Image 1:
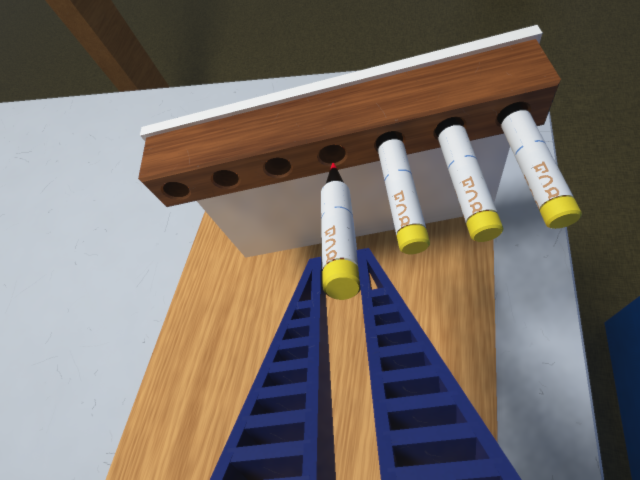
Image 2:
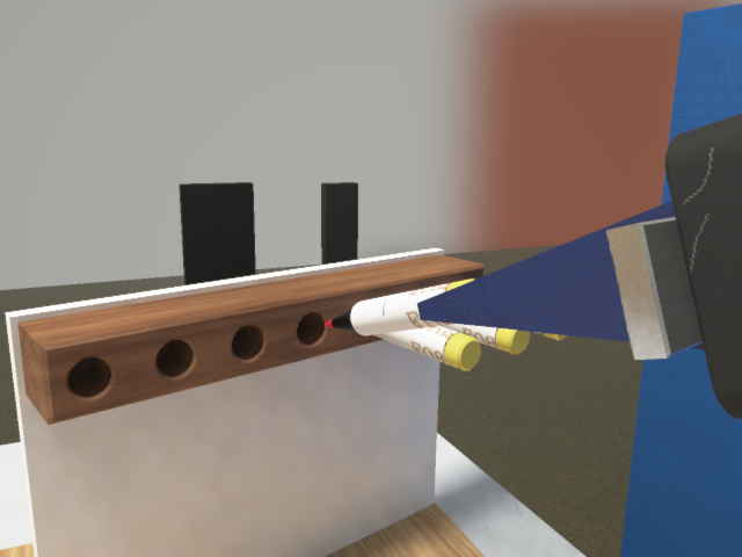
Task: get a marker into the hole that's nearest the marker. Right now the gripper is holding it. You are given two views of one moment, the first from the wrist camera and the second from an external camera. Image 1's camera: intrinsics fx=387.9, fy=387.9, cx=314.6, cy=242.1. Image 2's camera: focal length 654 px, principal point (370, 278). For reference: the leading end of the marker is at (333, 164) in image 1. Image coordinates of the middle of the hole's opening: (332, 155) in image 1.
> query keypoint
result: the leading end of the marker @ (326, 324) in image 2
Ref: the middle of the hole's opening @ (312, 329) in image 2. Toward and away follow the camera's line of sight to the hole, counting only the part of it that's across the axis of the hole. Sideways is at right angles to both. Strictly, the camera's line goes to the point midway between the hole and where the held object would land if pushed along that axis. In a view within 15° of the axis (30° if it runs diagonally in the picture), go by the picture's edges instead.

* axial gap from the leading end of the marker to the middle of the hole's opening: 10 mm

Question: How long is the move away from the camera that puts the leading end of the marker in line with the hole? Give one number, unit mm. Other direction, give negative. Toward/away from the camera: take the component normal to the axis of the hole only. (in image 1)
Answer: 4
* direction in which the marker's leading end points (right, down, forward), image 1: [0.00, -0.65, 0.76]

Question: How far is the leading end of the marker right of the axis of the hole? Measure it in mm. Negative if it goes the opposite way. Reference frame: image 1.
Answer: 0
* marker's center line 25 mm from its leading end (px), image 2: (361, 318)
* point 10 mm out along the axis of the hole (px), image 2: (326, 335)

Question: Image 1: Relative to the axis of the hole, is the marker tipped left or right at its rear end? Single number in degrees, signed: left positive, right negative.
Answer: 2

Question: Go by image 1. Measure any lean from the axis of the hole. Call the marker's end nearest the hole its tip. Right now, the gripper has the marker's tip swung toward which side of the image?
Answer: Right
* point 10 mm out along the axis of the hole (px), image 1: (334, 170)
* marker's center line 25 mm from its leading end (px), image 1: (335, 190)
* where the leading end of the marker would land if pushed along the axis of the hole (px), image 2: (313, 319)

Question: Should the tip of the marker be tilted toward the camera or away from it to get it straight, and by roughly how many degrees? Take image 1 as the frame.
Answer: Toward the camera, 19°

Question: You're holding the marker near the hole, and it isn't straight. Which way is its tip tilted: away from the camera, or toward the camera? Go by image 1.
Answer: away
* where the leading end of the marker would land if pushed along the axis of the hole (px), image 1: (331, 150)

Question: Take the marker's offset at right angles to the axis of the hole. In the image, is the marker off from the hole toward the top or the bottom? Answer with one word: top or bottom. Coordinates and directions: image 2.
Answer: top
